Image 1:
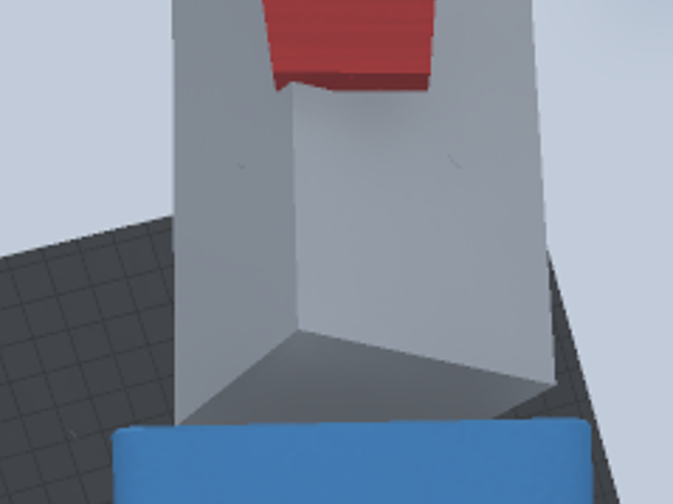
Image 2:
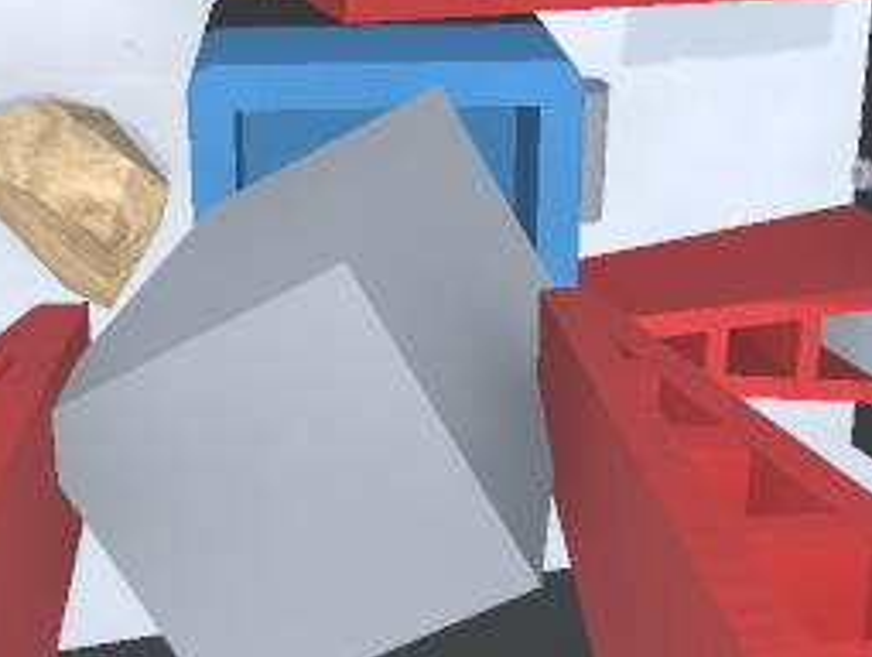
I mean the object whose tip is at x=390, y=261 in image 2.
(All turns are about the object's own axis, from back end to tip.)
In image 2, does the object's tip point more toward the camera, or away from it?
away
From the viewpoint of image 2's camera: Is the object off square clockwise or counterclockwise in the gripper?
counterclockwise
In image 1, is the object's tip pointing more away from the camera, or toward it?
toward
